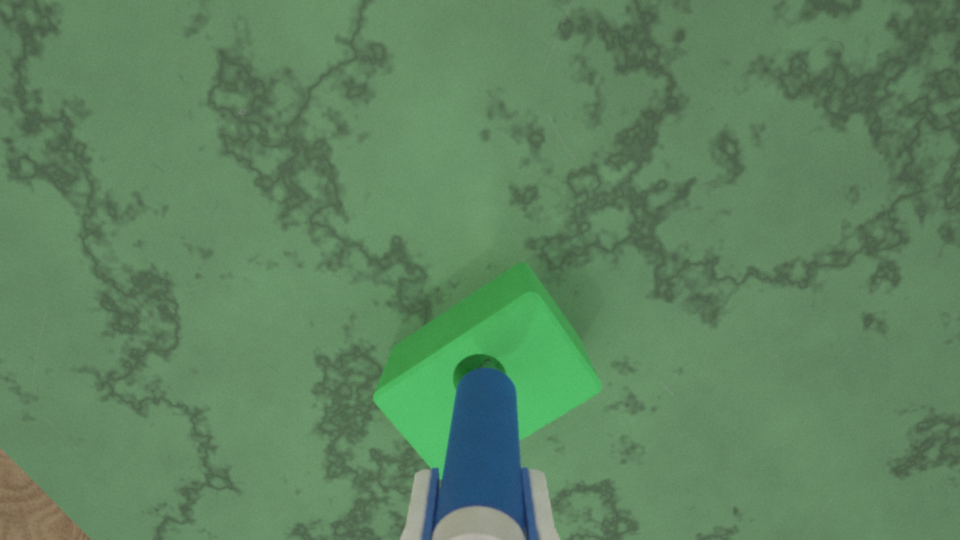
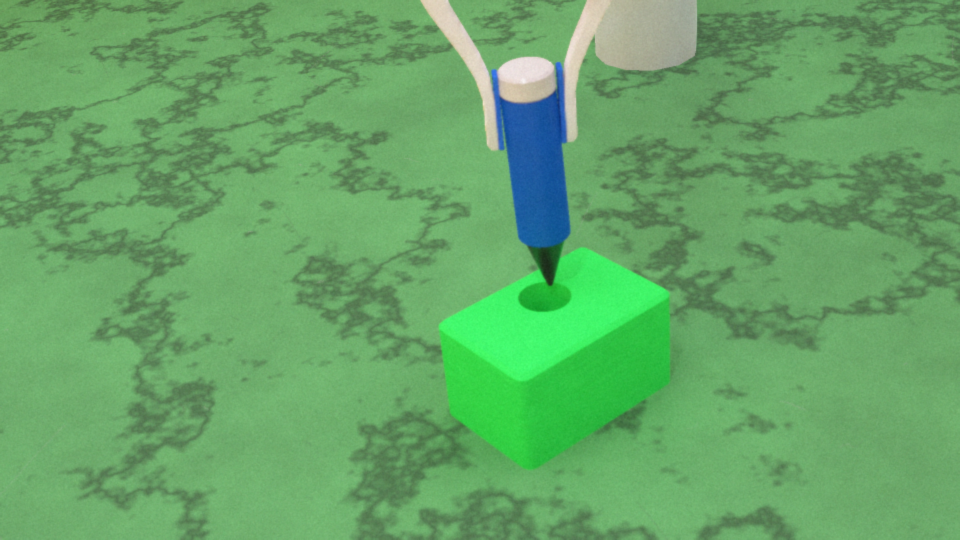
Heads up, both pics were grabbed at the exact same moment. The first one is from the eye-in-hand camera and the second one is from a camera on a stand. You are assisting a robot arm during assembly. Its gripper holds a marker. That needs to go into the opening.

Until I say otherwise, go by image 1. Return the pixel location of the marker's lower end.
(487, 360)
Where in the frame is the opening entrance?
(479, 378)
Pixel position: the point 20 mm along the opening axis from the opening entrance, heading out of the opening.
(479, 409)
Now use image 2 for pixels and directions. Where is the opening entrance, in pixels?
(544, 296)
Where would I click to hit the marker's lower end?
(550, 284)
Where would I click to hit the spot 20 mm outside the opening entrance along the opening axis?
(541, 248)
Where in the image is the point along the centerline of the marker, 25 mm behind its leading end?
(543, 226)
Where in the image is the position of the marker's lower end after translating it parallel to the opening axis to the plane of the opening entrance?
(550, 285)
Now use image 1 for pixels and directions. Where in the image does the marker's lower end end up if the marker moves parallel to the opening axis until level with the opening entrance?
(487, 360)
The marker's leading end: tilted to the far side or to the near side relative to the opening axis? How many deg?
1° to the near side
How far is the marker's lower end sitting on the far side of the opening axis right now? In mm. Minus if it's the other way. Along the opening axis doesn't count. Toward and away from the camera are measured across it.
-6.9
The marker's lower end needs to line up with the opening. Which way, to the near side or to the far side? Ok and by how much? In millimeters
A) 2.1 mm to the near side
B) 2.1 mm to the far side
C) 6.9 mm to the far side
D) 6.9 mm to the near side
C
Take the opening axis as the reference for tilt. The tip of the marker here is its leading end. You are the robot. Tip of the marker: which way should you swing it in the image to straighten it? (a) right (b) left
b
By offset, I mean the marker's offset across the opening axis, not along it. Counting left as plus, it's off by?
-3.0 mm
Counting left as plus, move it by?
3.0 mm
